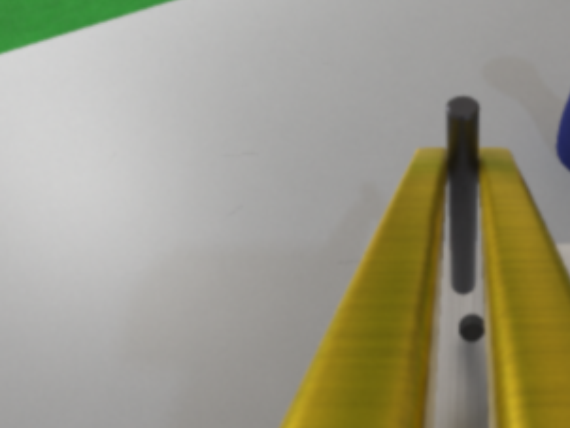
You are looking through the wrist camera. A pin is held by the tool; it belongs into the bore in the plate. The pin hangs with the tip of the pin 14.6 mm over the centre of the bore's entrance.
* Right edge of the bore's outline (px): (485, 326)
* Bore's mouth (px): (471, 327)
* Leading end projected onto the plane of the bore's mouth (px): (466, 315)
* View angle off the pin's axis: 29 deg
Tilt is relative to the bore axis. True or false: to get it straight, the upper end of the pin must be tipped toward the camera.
False
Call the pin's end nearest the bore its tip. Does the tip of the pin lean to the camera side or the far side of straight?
It leans to the far side, by 3°.
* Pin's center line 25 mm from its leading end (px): (463, 221)
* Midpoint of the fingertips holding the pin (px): (463, 156)
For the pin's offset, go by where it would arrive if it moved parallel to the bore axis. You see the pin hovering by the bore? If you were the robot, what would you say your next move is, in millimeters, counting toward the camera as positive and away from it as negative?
+3.1 mm
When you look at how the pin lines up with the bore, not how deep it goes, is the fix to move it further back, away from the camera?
No
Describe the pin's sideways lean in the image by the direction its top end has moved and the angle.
Right, 3°
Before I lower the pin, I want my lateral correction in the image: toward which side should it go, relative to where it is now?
The right.
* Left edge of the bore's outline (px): (458, 329)
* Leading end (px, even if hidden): (463, 282)
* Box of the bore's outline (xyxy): [458, 313, 485, 342]
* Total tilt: 4 deg
